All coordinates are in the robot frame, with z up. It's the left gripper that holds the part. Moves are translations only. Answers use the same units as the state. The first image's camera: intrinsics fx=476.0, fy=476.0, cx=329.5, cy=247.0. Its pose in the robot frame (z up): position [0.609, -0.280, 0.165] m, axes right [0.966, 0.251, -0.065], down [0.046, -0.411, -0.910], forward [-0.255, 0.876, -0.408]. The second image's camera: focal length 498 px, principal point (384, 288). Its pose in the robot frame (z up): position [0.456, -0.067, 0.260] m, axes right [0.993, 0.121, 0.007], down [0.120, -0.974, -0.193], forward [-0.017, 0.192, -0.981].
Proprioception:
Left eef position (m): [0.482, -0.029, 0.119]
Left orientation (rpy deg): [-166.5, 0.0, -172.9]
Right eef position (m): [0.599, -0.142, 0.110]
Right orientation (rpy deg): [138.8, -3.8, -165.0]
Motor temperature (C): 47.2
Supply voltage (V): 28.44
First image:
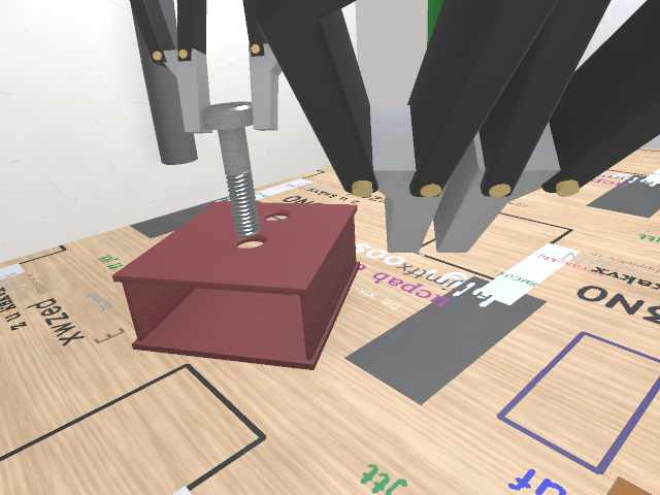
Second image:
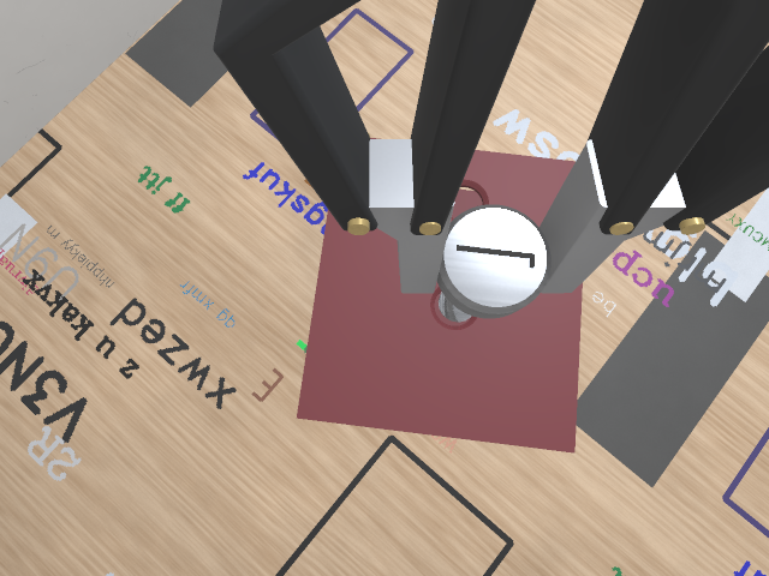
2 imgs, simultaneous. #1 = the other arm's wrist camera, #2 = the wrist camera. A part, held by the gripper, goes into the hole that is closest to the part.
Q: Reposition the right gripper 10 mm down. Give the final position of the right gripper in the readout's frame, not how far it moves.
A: [0.599, -0.142, 0.100]
